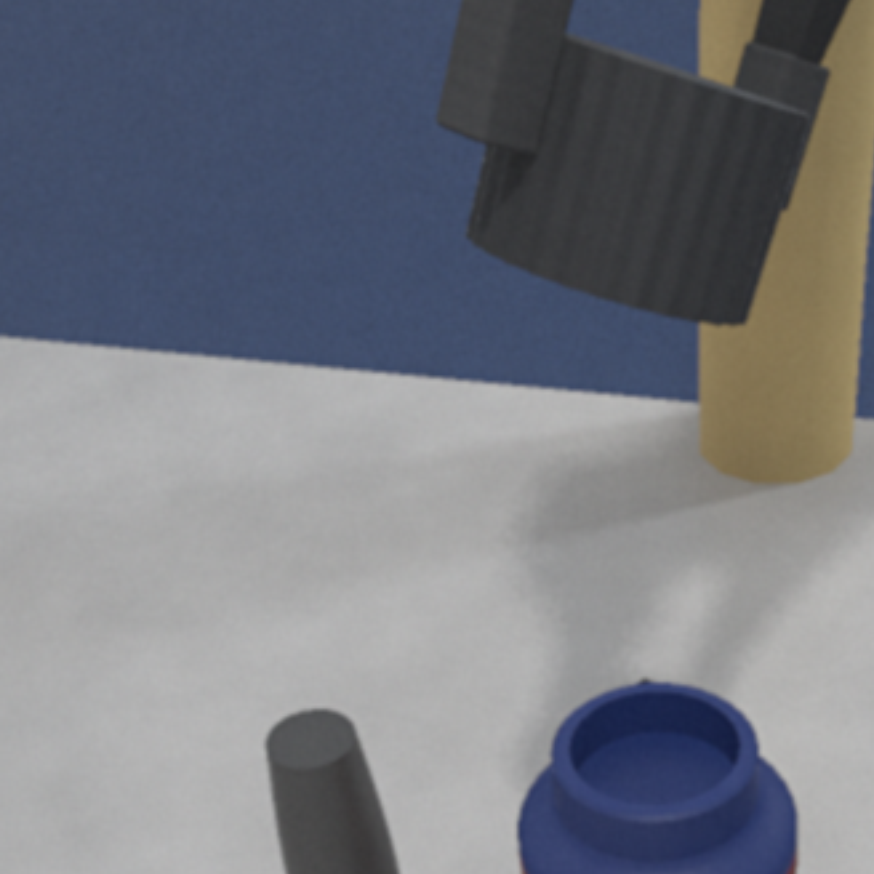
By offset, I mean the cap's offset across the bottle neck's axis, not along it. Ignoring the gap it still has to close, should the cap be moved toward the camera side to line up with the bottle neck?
Yes
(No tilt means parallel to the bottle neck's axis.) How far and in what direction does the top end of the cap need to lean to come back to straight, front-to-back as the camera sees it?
17° toward the camera
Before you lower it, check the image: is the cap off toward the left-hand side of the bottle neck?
Yes
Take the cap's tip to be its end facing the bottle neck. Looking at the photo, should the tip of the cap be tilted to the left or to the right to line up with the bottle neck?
To the right.
